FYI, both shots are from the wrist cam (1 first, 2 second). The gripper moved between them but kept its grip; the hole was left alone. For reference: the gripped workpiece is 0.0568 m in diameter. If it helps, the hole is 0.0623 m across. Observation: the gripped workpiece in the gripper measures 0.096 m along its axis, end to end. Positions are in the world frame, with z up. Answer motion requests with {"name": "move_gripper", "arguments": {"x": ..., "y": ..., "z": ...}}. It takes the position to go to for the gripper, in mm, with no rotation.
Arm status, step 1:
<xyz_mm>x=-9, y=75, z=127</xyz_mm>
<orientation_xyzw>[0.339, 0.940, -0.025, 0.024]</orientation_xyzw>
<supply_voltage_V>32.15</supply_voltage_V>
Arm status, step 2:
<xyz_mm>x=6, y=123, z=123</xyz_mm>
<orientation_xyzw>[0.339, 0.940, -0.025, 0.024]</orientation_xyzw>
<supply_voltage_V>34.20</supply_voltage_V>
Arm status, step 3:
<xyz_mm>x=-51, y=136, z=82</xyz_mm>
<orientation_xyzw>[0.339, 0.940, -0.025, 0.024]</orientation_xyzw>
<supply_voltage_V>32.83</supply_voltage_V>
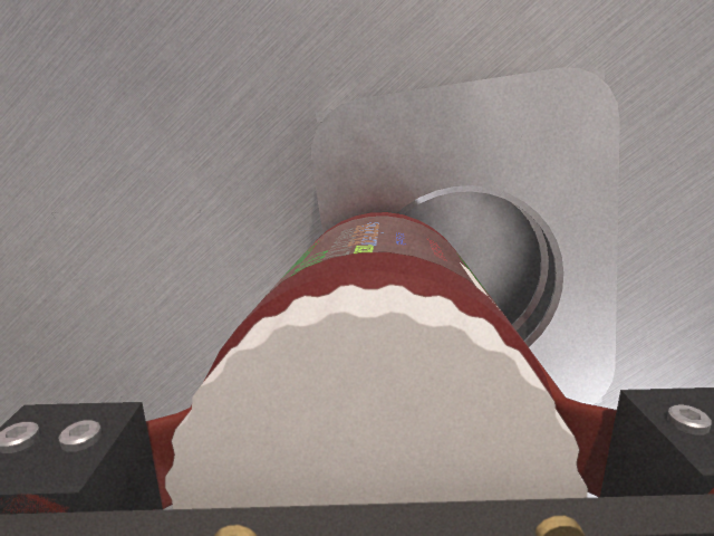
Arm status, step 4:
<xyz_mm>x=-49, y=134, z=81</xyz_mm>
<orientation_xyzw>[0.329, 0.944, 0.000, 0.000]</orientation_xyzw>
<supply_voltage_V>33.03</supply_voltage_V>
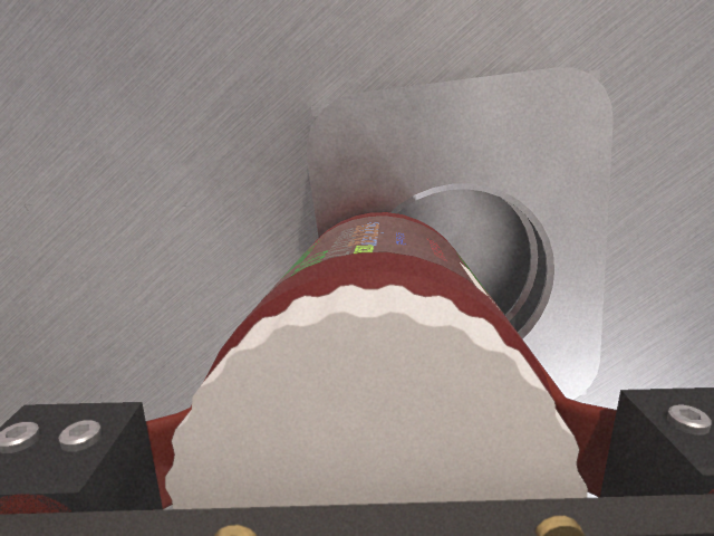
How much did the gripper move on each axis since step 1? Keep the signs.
x=-40, y=59, z=-46
